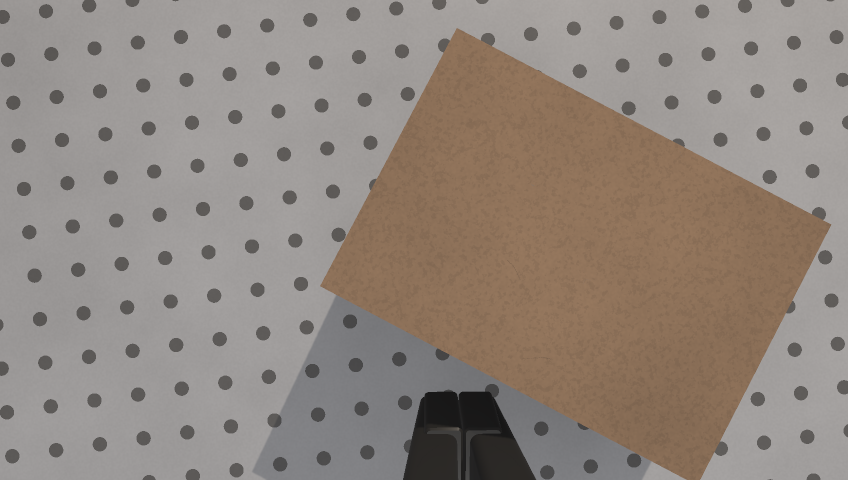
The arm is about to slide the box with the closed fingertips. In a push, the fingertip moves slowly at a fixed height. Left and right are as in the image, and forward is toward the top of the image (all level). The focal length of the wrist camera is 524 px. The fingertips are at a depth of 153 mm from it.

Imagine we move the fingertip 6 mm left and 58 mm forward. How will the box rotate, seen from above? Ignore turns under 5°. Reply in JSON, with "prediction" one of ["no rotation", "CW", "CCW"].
{"prediction": "CW"}
